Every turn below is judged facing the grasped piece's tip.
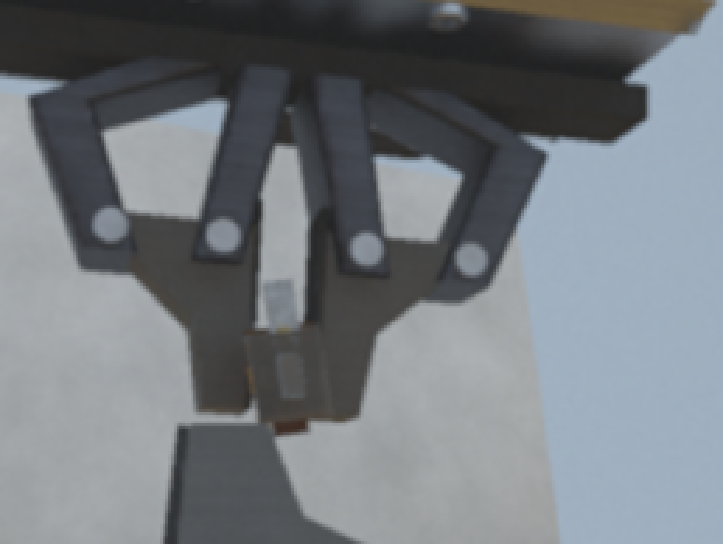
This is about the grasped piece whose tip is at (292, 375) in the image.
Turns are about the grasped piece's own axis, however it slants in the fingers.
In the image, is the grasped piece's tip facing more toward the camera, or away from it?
Toward
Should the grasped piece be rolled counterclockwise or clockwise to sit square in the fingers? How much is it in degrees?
Clockwise, 13°
